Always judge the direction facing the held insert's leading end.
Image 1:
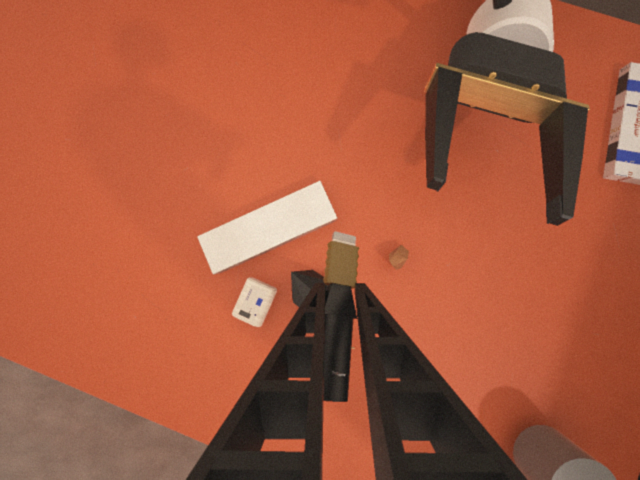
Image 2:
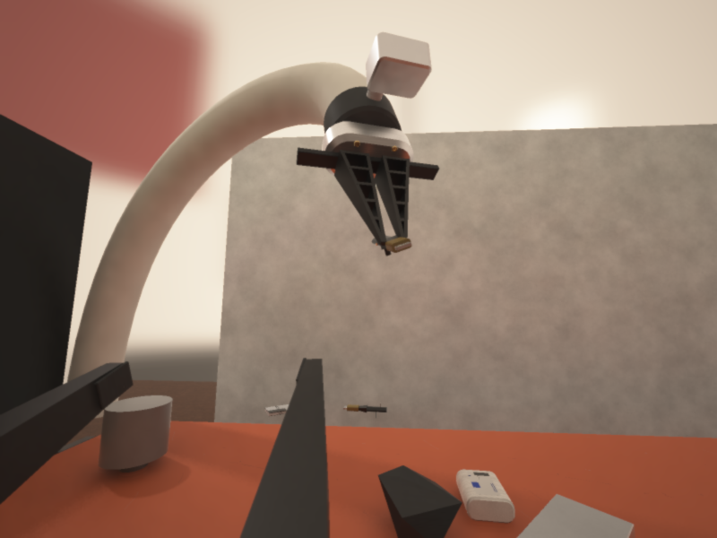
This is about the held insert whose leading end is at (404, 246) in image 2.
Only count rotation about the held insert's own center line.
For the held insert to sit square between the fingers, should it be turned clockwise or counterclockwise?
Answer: Clockwise
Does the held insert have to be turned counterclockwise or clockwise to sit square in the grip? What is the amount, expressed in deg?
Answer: Clockwise, 21 degrees
